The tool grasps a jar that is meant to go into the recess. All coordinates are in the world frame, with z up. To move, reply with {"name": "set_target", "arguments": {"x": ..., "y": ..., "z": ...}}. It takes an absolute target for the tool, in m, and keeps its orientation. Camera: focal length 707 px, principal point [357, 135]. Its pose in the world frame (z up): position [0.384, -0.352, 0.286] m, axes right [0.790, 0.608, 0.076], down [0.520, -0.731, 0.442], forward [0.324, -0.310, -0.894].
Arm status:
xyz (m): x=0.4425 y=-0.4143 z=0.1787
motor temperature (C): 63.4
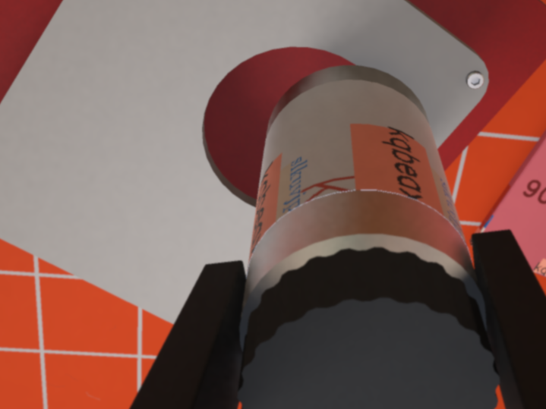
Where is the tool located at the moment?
x=0.4425 y=-0.4143 z=0.1787
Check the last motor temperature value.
63.4 C
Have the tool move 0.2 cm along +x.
{"name": "set_target", "arguments": {"x": 0.4445, "y": -0.4143, "z": 0.1787}}
